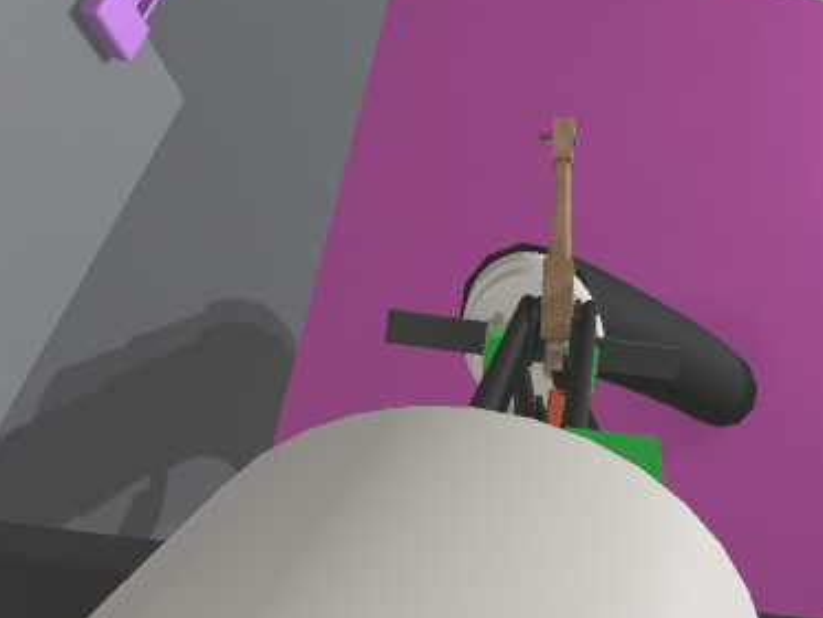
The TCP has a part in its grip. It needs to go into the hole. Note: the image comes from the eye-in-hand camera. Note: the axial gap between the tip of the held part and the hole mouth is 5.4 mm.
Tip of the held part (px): (554, 370)
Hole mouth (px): (565, 393)
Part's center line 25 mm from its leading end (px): (558, 276)
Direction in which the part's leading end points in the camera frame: [-0.04, 1.00, -0.08]
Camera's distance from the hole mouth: 19.6 cm
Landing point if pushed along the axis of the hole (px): (551, 390)
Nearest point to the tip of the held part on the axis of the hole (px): (568, 373)

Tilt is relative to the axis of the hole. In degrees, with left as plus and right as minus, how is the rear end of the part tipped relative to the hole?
+6°

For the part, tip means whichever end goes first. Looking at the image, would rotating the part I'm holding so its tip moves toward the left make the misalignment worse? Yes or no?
No

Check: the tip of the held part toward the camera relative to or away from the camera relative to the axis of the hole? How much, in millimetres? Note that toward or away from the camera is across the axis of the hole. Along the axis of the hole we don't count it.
Unclear from this view: probably between 2.0 mm toward and 11.0 mm away. I'd look again from closer, or from another side.

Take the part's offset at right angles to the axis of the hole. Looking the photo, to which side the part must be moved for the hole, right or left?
Right

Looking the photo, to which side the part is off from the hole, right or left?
Left

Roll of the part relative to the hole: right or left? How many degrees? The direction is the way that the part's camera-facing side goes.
Hard to tell from this view: somewhere between 24 deg left and 41 deg right. I'd look again from closer, or from another side.

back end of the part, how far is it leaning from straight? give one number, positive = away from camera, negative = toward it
+11°
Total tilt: 12 deg
